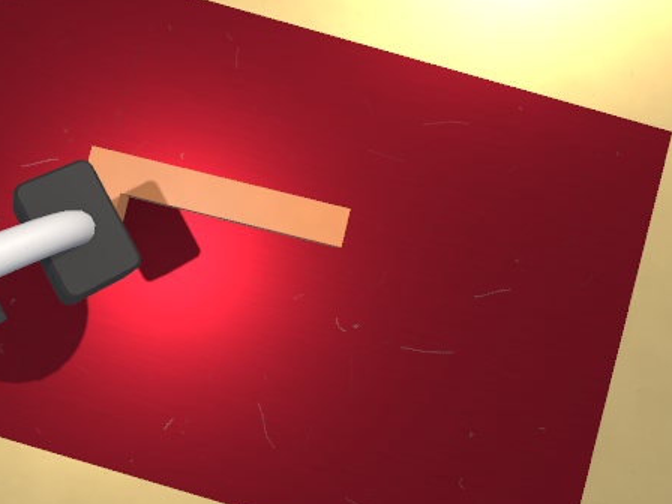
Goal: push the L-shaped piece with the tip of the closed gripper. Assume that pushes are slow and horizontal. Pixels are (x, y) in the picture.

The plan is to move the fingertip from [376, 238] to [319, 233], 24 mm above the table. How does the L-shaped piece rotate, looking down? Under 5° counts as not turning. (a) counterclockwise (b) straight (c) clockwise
b
